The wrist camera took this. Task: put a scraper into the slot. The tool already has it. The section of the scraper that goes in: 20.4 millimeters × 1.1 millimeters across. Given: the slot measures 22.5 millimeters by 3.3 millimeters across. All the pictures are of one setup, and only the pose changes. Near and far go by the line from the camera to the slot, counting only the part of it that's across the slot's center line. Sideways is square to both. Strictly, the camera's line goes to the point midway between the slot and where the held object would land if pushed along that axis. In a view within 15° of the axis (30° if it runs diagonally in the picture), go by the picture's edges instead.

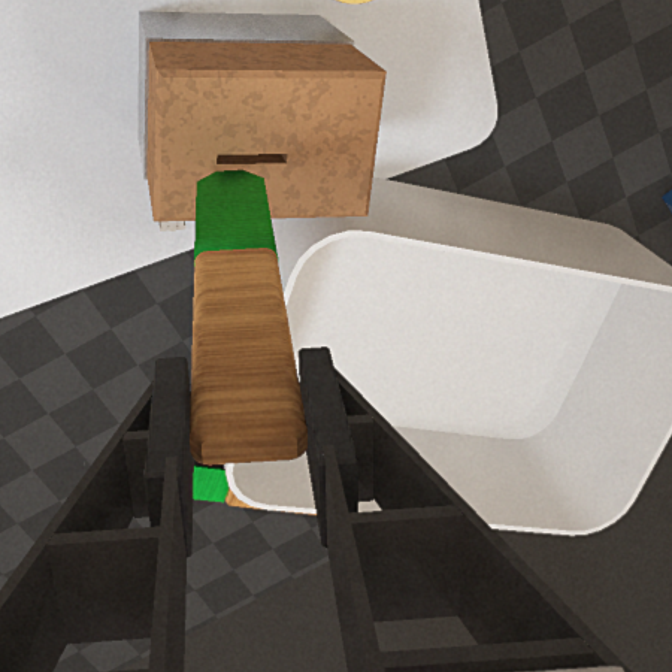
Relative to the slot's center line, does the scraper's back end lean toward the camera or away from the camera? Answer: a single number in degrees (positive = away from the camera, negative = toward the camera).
-3
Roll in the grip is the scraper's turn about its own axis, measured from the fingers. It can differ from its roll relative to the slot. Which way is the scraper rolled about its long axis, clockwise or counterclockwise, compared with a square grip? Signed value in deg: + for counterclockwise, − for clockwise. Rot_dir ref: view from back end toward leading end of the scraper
-1
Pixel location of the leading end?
(229, 171)

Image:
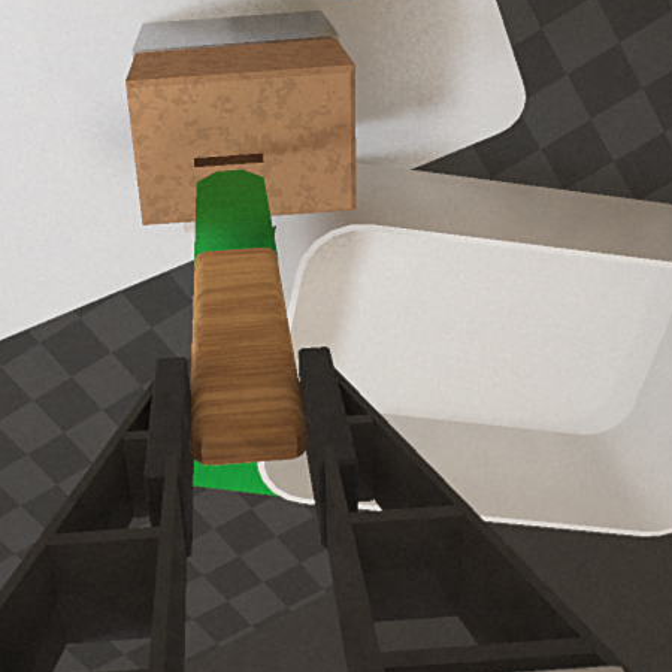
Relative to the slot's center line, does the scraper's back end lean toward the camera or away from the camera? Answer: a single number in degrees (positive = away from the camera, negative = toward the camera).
0
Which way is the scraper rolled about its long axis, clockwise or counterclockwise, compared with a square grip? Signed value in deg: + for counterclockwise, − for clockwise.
0
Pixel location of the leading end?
(229, 171)

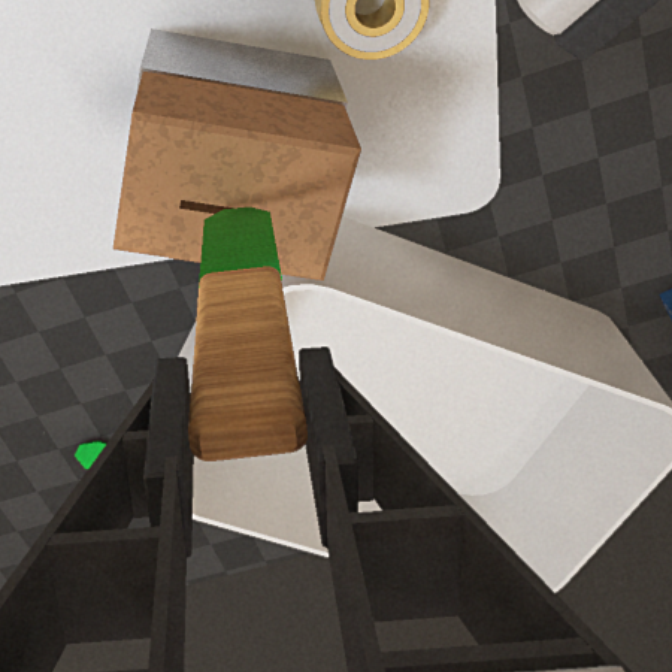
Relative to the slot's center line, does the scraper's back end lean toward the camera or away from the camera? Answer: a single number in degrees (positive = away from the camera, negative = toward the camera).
-11
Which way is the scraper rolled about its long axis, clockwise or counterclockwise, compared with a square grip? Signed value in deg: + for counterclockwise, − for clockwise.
3
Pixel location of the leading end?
(236, 208)

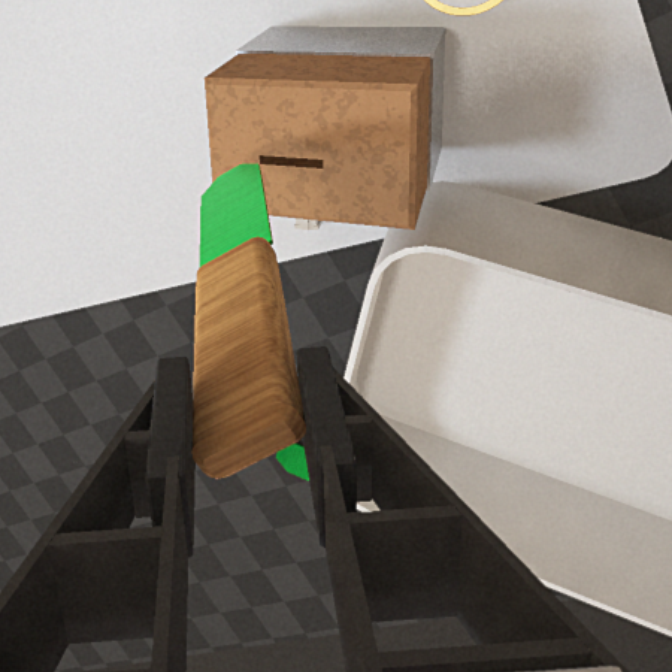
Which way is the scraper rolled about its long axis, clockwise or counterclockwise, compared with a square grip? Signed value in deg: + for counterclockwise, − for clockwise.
28
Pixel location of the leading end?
(229, 171)

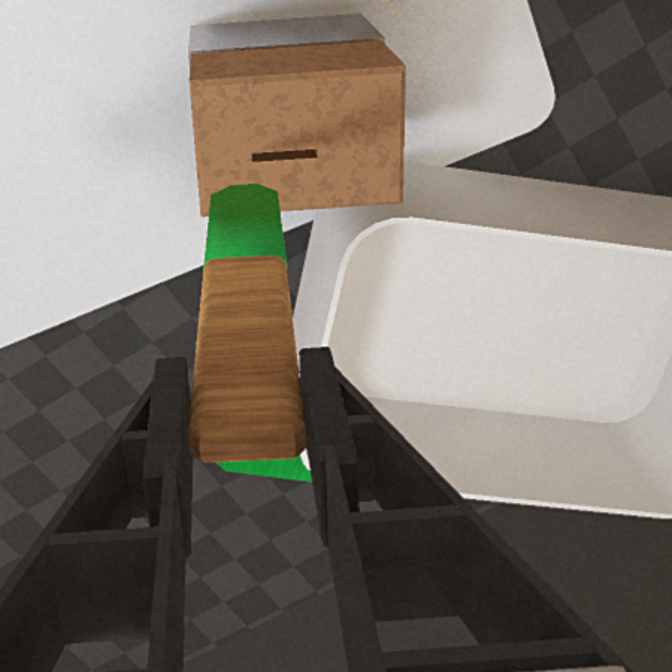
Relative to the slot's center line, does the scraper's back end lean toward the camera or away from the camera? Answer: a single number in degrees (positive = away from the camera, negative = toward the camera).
-3
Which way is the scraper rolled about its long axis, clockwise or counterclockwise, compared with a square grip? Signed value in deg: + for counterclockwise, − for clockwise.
0
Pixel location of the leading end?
(244, 185)

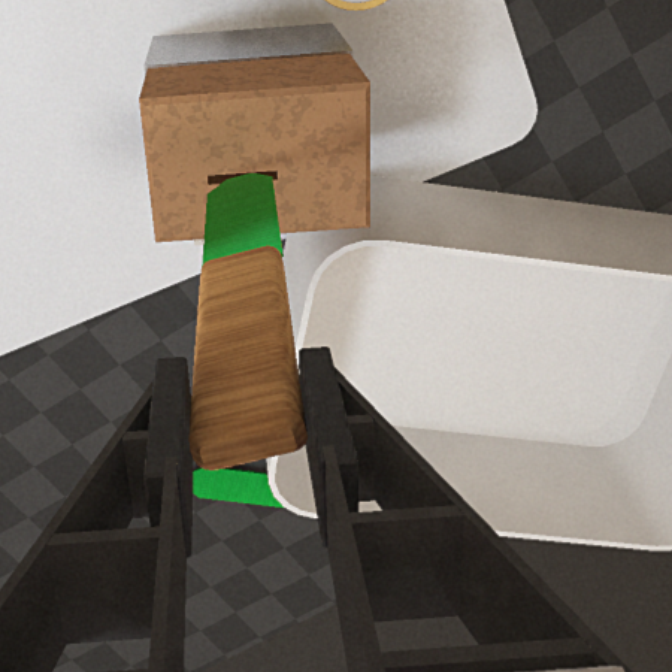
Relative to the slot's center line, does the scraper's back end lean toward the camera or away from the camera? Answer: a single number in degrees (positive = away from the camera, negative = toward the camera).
-1
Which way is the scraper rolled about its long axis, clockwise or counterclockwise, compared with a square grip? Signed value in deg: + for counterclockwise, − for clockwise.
12
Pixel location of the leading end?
(239, 176)

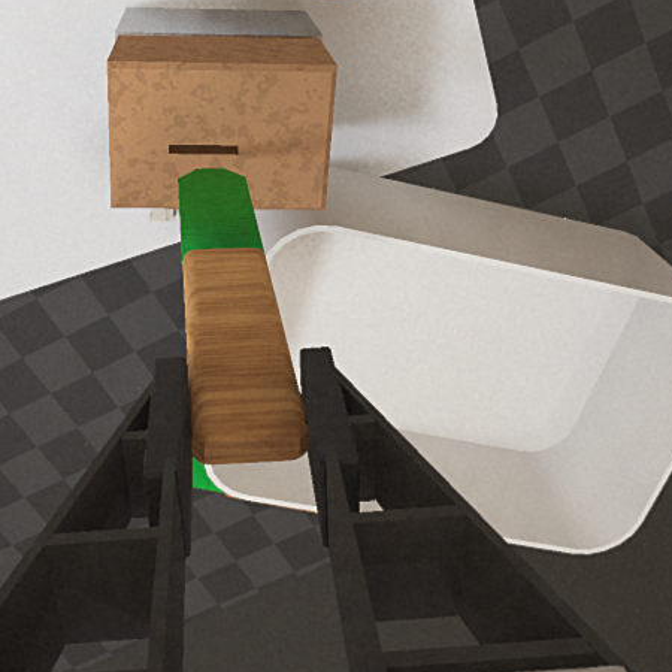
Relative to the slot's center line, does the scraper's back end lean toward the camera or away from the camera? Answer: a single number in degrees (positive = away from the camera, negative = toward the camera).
0
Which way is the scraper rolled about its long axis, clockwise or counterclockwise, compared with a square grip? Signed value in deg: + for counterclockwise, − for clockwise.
-4
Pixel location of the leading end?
(210, 169)

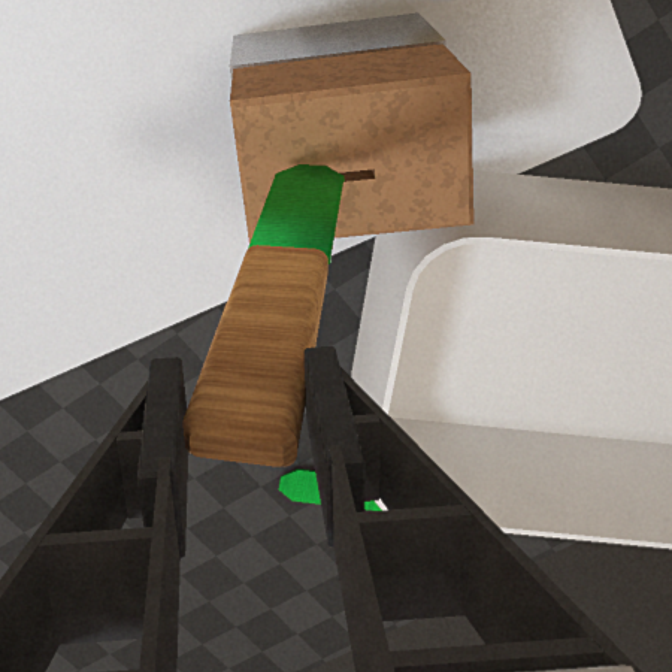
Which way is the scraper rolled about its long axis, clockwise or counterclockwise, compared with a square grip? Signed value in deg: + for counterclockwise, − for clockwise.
-1
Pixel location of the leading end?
(312, 165)
